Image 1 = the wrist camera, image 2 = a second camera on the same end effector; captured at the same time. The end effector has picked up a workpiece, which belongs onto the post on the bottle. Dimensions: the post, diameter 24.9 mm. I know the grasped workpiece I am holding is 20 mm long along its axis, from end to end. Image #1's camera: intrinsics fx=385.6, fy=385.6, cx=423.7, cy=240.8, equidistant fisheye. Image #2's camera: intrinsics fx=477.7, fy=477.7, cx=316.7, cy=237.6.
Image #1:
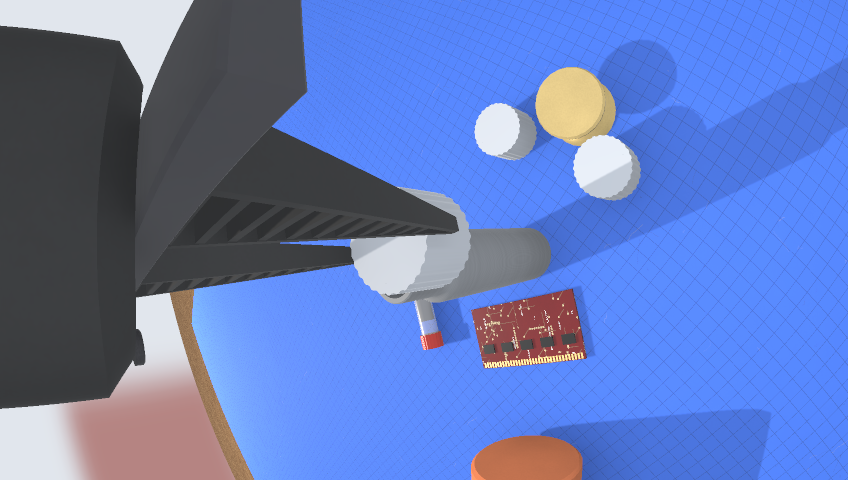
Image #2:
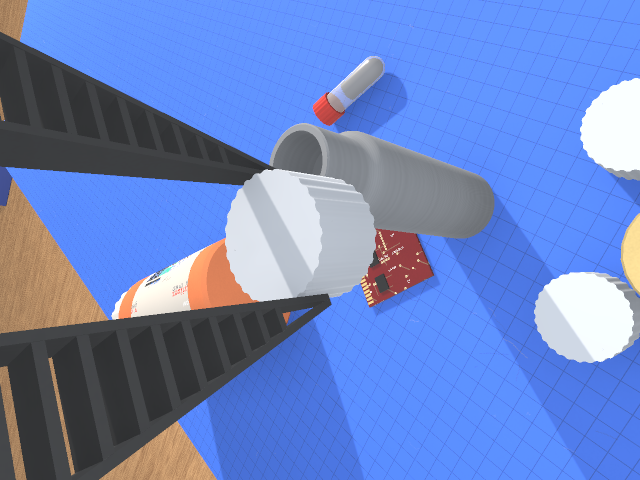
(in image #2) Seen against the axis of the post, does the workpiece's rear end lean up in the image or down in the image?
Down
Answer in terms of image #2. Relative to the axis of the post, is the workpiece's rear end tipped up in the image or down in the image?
Down
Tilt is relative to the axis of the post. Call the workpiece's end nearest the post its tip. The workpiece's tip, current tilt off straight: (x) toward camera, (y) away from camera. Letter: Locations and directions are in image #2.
y
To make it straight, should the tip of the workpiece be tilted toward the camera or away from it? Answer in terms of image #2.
The tip should be tilted 3° toward the camera.
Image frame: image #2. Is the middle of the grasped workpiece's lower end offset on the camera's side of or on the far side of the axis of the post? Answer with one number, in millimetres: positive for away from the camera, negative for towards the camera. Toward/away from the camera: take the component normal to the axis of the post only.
-20
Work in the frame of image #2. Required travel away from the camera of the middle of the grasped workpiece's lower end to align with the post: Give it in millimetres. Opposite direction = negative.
+20
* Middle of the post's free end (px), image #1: (391, 271)
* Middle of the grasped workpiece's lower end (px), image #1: (430, 240)
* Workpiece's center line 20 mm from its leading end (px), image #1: (385, 240)
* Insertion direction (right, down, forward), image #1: [0.69, -0.04, 0.73]
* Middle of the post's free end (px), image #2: (296, 165)
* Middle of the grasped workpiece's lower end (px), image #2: (325, 237)
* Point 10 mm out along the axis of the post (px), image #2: (270, 159)
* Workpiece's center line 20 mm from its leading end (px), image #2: (270, 237)
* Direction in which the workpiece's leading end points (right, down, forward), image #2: [0.64, 0.00, 0.77]
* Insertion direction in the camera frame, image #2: [0.67, 0.06, 0.74]
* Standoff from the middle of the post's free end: 5 mm
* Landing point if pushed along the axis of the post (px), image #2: (337, 238)
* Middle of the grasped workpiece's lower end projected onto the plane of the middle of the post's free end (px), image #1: (440, 240)
